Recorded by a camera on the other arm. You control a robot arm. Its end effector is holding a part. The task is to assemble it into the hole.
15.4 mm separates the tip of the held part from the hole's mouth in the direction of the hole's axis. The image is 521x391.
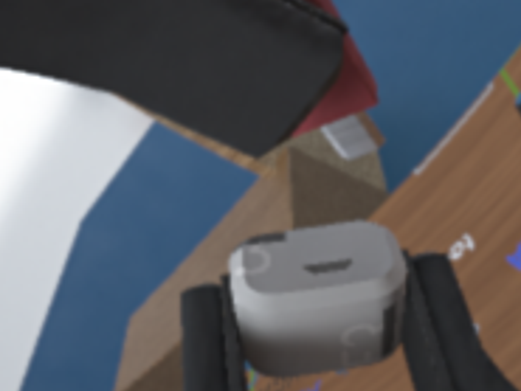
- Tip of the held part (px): (364, 151)
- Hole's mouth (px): (329, 267)
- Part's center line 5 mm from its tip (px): (346, 127)
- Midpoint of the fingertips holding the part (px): (299, 63)
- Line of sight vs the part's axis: 48.3 degrees
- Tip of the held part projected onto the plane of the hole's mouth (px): (364, 234)
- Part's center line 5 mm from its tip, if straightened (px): (364, 120)
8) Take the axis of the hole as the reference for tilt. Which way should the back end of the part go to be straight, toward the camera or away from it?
Away from the camera, by 8.2°.
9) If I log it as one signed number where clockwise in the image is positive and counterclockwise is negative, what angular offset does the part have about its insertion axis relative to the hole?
11.7°
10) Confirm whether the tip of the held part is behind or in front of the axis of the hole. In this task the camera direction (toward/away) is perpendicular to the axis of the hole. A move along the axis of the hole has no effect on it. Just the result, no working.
Behind
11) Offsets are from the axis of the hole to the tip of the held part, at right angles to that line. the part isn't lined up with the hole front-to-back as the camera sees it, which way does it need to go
forward, toward the camera
